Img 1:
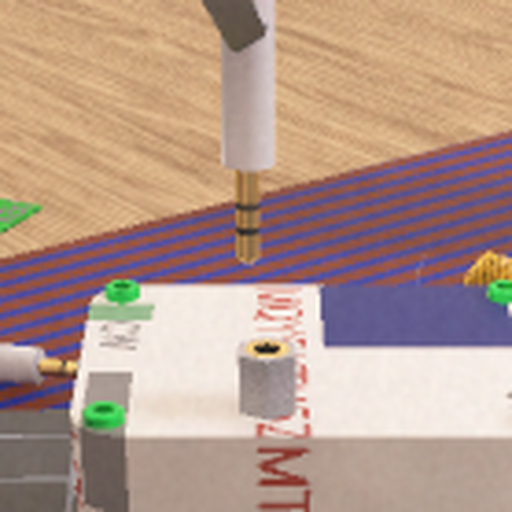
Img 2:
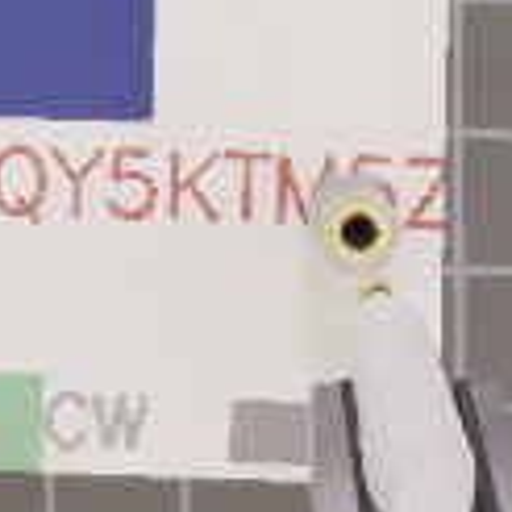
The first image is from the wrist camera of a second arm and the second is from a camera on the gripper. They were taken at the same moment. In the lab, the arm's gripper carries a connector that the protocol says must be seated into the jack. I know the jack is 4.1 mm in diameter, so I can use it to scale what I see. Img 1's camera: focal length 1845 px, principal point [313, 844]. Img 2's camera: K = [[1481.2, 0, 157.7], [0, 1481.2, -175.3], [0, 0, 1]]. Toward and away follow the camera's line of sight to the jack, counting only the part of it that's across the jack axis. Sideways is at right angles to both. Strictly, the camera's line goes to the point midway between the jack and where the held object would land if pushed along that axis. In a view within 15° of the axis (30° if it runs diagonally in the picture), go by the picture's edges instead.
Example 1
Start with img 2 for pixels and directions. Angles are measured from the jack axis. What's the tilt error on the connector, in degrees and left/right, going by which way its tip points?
3° right

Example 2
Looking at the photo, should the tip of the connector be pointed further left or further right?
It should be pointed further left.

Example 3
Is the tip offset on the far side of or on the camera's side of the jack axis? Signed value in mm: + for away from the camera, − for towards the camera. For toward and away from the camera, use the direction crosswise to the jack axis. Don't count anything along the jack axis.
2.5

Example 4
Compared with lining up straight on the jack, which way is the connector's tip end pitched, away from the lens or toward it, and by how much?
Away from the lens, 2°

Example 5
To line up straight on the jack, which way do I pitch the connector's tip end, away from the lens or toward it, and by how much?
Toward the lens, 2°
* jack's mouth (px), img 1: [267, 348]
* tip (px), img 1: [248, 260]
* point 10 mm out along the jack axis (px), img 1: [266, 285]
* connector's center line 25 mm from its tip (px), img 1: [247, 84]
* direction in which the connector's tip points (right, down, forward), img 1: [-0.02, 0.83, 0.56]
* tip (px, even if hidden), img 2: [375, 294]
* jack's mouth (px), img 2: [359, 232]
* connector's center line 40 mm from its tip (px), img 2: [413, 444]
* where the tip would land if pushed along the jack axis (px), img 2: [359, 257]
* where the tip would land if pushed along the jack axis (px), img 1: [249, 349]
